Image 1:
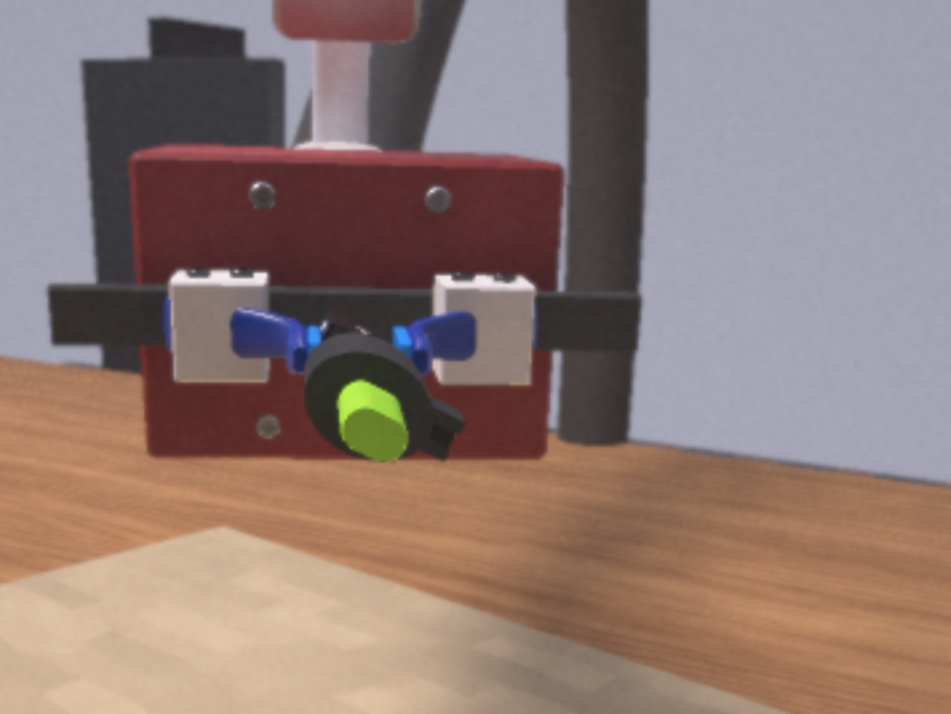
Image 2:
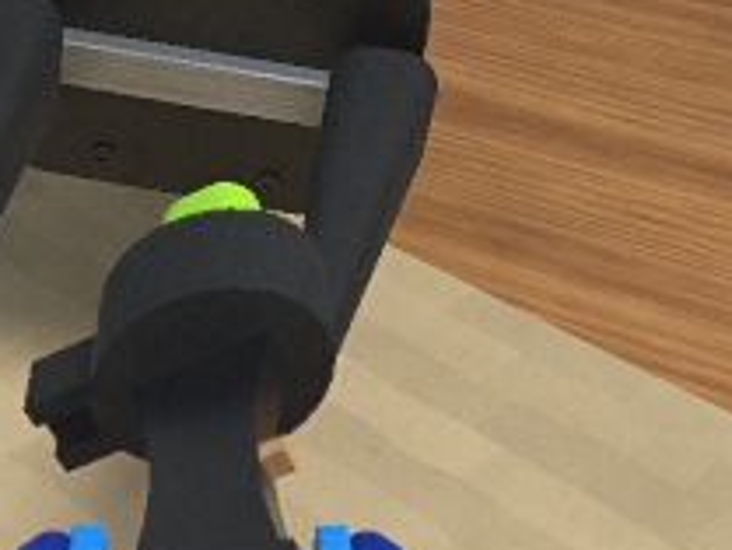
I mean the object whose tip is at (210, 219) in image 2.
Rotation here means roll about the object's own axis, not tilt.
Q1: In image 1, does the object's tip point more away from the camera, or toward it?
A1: toward

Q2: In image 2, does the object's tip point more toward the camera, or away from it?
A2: away

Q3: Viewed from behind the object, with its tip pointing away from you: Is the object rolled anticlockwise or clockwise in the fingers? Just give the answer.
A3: anticlockwise
